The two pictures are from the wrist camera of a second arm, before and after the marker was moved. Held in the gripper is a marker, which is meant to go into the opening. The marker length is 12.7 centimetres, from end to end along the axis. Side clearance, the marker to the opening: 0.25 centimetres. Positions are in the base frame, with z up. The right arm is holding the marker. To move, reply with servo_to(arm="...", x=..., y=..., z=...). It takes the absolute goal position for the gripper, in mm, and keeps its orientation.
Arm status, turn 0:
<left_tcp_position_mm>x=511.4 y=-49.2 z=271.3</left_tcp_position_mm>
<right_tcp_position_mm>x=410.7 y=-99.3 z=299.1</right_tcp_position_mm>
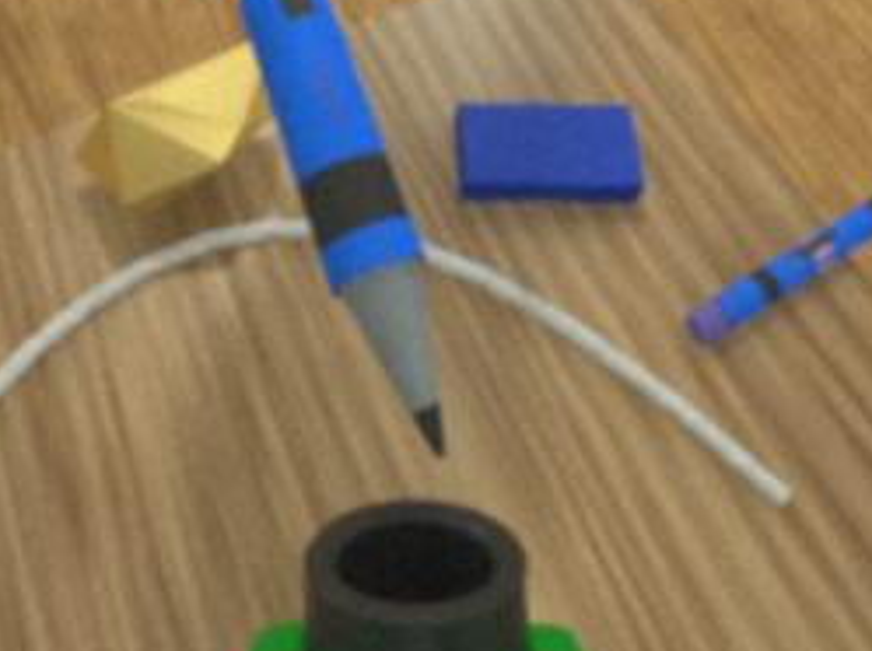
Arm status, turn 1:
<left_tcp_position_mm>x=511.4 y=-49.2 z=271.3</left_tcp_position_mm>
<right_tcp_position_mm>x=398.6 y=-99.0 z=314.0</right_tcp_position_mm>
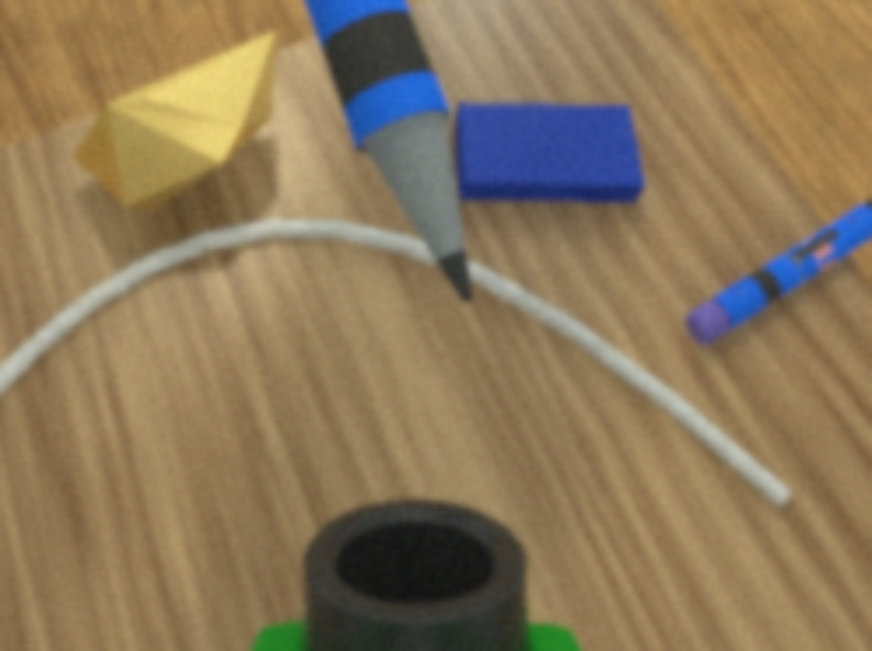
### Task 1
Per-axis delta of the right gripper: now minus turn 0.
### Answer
x=-12.1 y=0.3 z=14.9
